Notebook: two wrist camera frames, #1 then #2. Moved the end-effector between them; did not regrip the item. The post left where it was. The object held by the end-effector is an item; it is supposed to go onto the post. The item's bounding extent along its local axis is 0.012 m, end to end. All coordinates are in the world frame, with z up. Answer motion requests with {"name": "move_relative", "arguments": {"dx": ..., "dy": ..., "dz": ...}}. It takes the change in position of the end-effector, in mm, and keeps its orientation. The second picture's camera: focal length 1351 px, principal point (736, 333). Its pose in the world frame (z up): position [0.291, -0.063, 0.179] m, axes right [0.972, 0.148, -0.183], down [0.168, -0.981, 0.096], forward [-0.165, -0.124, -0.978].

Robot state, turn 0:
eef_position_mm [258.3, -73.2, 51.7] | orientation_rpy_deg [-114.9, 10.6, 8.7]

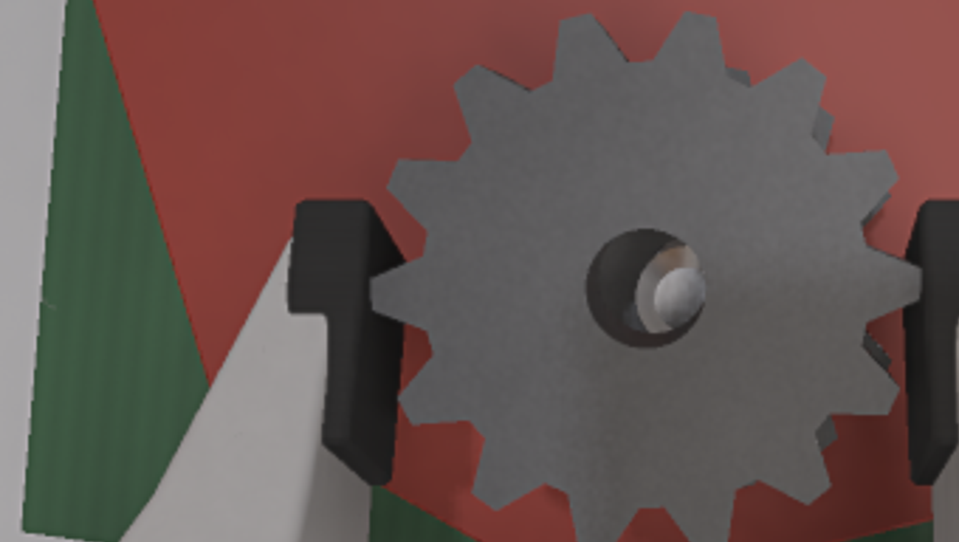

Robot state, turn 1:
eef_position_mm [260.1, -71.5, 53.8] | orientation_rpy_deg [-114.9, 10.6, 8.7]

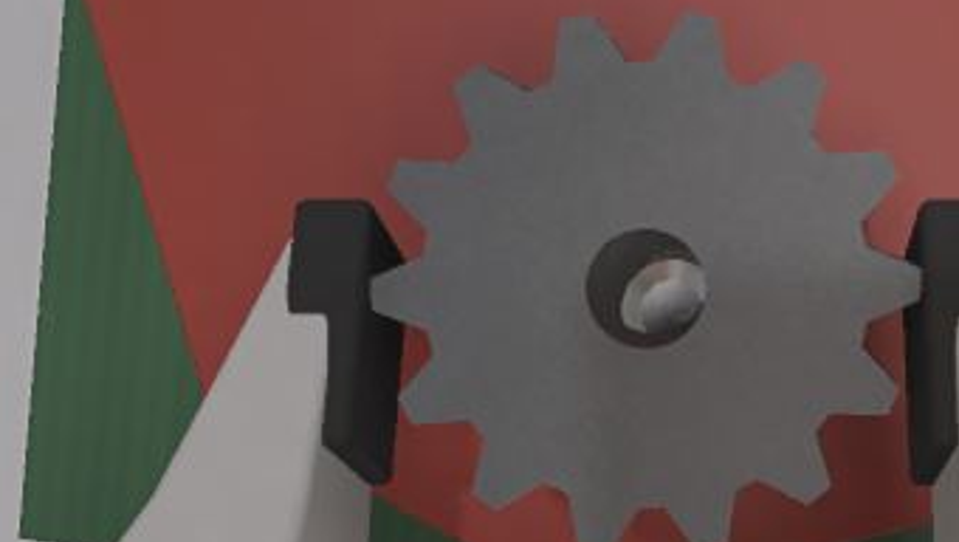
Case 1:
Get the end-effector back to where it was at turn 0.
{"name": "move_relative", "arguments": {"dx": -1.8, "dy": -1.7, "dz": -2.1}}
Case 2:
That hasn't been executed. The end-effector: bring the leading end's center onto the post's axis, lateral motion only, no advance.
{"name": "move_relative", "arguments": {"dx": 2.0, "dy": -3.7, "dz": -0.4}}
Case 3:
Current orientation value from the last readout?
[-114.9, 10.6, 8.7]
